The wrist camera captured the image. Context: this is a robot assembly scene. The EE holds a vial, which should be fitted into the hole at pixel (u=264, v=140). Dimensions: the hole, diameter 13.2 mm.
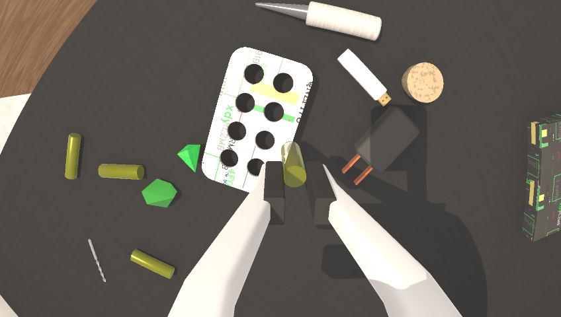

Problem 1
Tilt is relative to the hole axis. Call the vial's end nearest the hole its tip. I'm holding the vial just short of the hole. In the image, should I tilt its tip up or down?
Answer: Down
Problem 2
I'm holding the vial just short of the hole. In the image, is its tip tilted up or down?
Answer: Up
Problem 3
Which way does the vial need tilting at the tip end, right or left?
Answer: Right
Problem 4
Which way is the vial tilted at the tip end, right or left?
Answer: Left
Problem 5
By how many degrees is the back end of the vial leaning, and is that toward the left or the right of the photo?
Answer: 6°, toward the right.
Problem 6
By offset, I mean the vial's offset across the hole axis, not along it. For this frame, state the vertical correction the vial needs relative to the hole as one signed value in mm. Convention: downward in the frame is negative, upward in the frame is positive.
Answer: +3.4 mm
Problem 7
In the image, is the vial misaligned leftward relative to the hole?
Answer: No
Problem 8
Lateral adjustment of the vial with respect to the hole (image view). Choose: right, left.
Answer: Left
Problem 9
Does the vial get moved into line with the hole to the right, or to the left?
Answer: left
